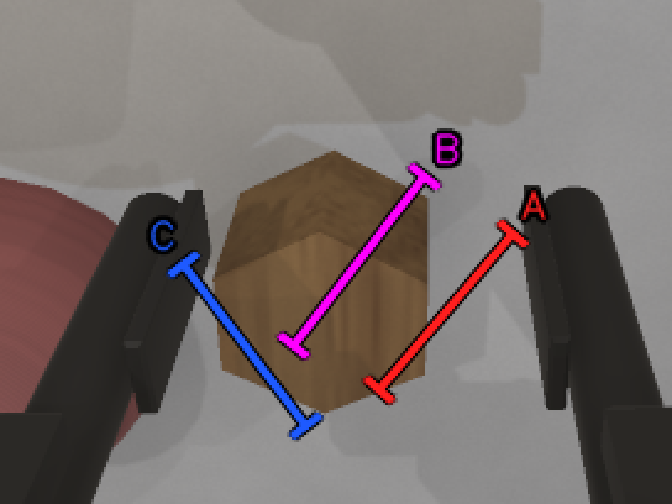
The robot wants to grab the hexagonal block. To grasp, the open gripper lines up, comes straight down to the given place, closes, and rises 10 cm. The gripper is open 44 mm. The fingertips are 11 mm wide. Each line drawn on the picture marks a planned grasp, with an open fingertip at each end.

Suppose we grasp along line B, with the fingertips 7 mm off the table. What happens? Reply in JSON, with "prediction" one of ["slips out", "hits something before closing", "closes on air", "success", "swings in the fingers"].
{"prediction": "success"}
